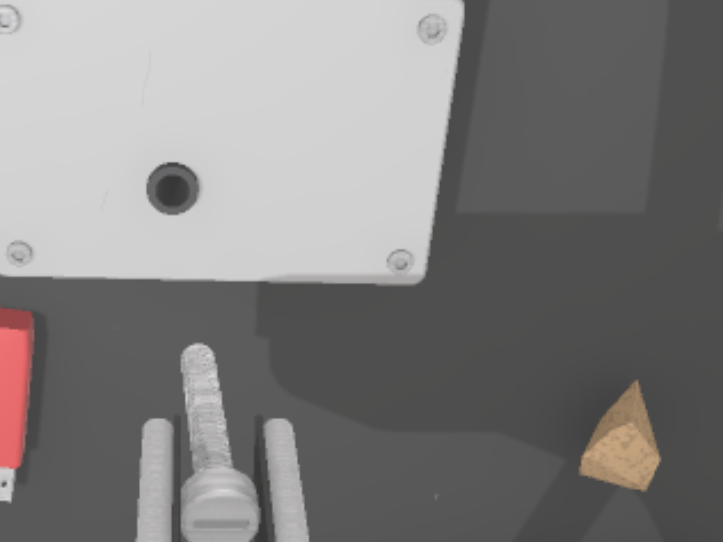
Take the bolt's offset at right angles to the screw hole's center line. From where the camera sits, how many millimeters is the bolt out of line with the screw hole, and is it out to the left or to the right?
4.5 mm, to the right
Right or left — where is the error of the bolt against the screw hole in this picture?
Right
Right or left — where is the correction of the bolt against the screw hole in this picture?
Left
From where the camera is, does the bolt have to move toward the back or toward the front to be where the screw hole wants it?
front
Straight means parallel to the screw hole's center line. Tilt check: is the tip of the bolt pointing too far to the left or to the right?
left
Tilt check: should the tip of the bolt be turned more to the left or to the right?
right
